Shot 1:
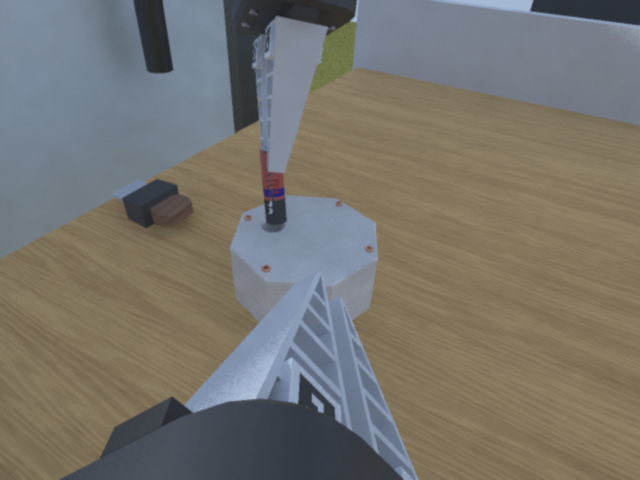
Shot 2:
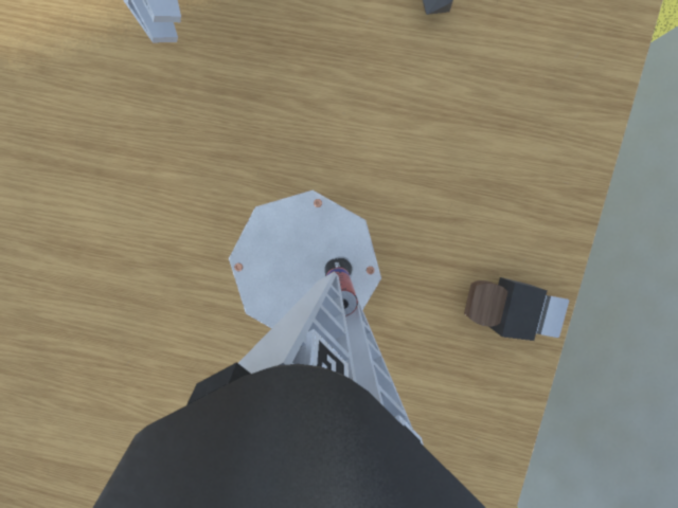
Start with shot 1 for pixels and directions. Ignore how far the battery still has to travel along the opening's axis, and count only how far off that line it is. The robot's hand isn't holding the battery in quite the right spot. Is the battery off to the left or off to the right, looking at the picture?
It's off to the right.
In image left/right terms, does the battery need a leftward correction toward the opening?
Yes
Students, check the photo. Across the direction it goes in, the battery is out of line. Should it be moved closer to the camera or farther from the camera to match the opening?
Farther
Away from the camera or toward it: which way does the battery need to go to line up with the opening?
away
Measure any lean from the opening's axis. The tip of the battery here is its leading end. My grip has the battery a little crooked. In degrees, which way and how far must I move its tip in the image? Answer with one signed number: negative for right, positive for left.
3°
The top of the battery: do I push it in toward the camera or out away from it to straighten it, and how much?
In toward the camera, 13 degrees
